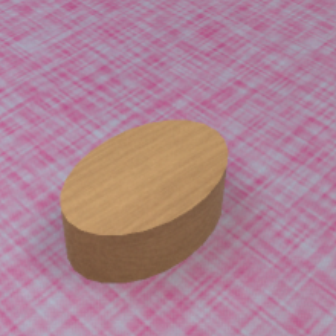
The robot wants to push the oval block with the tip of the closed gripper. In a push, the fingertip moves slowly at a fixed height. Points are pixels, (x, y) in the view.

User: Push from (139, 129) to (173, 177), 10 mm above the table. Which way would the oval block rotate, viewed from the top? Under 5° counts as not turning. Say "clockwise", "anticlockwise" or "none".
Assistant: clockwise
